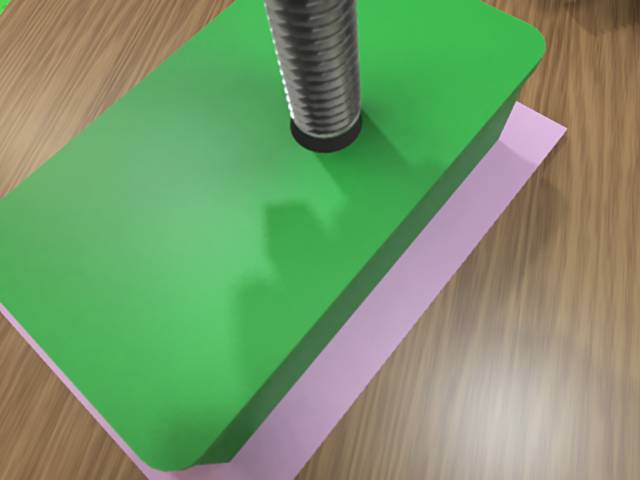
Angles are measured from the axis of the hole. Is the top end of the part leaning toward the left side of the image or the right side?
Left side
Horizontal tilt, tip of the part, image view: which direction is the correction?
Left
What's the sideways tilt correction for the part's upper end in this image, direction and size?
Right, 2°
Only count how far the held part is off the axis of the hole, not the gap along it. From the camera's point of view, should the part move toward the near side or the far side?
Toward the near side.
